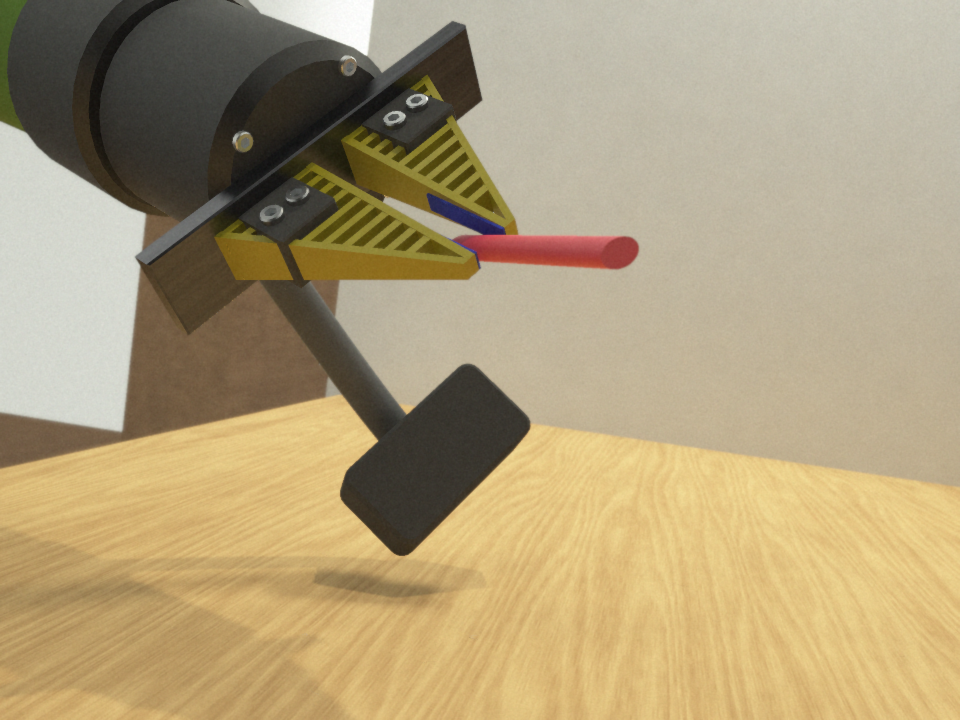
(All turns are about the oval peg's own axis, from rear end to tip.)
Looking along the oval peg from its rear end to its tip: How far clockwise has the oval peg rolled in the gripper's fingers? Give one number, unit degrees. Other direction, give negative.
-18
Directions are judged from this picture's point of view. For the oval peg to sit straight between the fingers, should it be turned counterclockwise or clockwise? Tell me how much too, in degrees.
counterclockwise, 18°
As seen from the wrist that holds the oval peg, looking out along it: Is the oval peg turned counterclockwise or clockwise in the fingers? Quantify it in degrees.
counterclockwise, 18°
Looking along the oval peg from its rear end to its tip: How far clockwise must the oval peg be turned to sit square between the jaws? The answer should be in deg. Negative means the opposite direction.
18
